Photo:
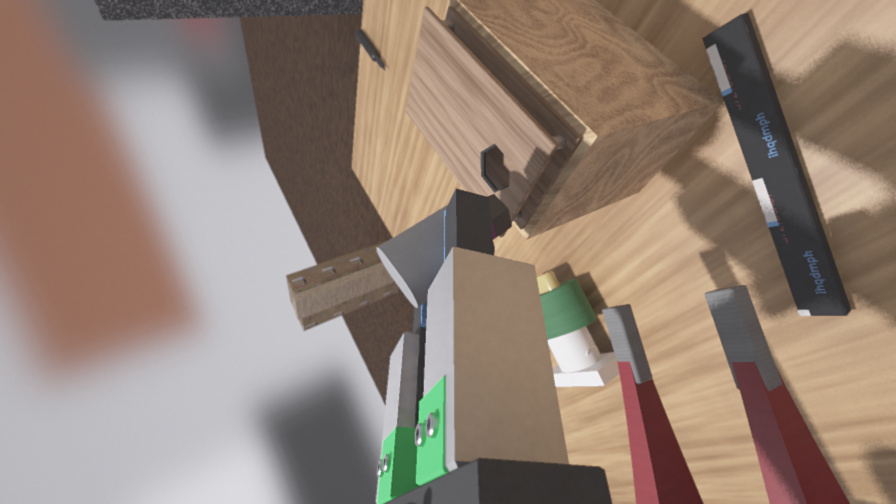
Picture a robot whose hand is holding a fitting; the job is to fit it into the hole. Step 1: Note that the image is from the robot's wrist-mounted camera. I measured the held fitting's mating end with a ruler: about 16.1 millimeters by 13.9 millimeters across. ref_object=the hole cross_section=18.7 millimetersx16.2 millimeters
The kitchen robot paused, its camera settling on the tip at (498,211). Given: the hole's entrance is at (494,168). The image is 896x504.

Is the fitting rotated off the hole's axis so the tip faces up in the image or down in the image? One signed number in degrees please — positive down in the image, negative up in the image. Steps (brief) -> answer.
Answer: Tip at (498,211)
30 mm back along its center line: (433,253)
If it were straight, that would be at (430,235)
The difference has a component of 19.6 px down in the image
At about 2.91 px/mm, that's 19.6 / 2.91 = 6.7 mm
Its back end leans asin(6.7 / 30) = 13° that way, so its tip points up in the image
Answer: -13
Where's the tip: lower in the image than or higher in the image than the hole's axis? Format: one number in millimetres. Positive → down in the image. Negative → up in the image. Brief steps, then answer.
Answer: Tip at (498,211), hole at (494,168)
Gap along the axis ≈ 11.3 mm
Pushed straight in, it lands at (521,203)
Its miss has a component of 41.0 px down in the image
Scale that way ≈ 2.55 px/mm
Offset = 41.0 / 2.55 = 16.1 mm
Answer: 16.1
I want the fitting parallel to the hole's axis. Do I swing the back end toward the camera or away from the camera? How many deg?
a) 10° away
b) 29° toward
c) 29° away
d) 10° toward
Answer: d
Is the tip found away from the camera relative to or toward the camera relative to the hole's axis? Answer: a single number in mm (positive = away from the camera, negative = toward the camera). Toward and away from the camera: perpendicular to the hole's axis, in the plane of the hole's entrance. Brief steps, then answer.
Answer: Tip at (498,211), hole at (494,168)
Gap along the axis ≈ 11.3 mm
Pushed straight in, it lands at (521,203)
Its miss has a component of 15.8 px toward the camera
Scale that way ≈ 1.64 px/mm
Offset = 15.8 / 1.64 = 9.6 mm
Answer: -9.6
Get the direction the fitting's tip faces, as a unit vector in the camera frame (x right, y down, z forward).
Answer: [0.80, -0.53, 0.28]
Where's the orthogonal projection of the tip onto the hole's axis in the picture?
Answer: (472,175)
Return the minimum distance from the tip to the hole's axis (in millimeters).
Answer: 18.7 mm
